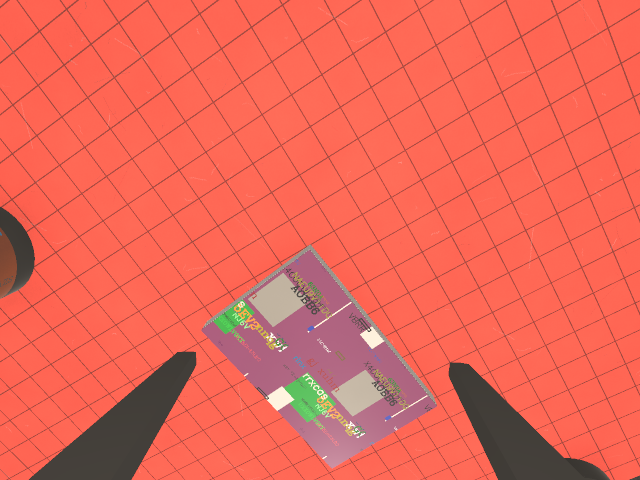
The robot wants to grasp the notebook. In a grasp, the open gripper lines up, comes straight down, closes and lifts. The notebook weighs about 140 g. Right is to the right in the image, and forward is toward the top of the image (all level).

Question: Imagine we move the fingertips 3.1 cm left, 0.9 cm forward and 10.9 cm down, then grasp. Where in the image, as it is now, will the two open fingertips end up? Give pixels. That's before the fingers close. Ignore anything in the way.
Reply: (206, 246) and (347, 251)

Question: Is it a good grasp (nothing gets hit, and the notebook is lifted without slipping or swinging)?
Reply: No
